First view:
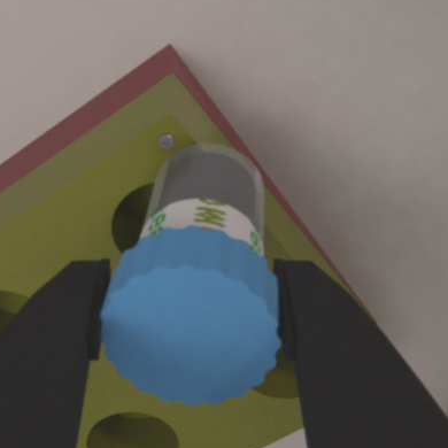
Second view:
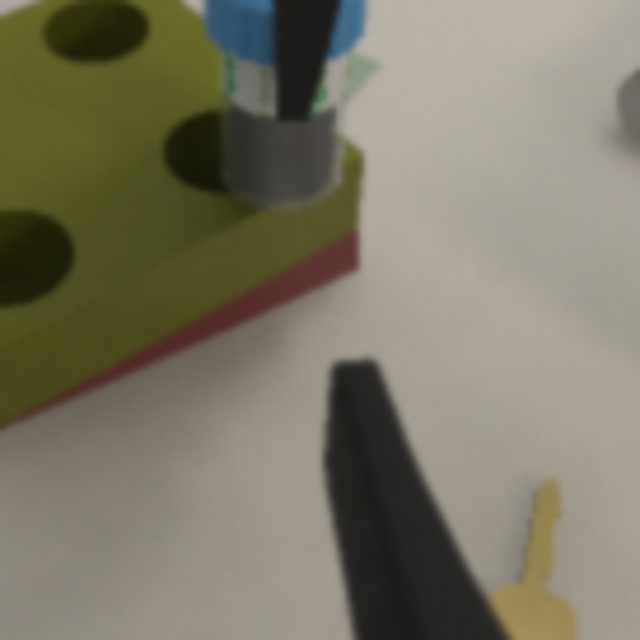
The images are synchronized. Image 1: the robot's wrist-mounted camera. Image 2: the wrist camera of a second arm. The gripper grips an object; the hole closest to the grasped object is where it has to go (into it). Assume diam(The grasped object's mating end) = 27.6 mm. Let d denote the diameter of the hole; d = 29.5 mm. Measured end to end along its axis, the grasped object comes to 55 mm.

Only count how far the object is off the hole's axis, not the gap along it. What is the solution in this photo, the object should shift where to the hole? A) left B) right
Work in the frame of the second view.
A
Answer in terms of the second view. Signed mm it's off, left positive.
-14 mm
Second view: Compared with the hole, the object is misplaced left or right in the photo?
Right
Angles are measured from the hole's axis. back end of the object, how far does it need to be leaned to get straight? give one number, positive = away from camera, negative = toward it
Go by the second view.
-5°
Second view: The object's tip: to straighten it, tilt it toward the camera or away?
Away, by 5°.
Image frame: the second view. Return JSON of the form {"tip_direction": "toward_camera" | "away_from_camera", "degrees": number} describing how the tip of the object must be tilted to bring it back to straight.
{"tip_direction": "away_from_camera", "degrees": 5}
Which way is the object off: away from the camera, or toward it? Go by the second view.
toward
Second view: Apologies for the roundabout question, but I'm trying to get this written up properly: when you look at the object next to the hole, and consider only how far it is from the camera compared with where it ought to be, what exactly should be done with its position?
Move it farther from the camera
